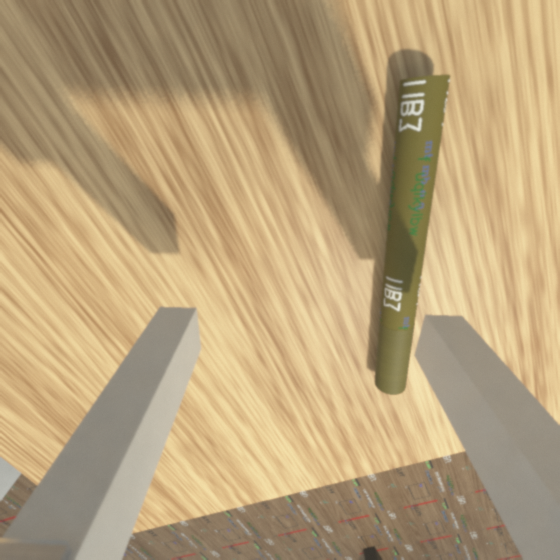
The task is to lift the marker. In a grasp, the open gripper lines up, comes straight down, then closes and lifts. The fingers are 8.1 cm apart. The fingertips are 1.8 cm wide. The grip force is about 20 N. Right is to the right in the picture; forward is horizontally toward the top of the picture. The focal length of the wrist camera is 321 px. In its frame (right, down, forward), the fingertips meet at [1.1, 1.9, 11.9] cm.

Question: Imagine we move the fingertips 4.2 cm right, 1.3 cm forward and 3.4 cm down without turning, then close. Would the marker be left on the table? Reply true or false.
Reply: false

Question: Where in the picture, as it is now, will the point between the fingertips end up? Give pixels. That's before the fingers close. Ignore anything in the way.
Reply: [400, 263]

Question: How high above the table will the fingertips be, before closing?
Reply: 0.7 cm

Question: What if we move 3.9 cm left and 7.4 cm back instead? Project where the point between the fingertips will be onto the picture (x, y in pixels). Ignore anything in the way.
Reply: [221, 458]

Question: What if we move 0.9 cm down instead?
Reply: [307, 317]

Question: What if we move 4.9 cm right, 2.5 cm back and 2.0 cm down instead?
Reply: [410, 351]

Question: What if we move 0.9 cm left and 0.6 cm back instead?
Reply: [284, 343]
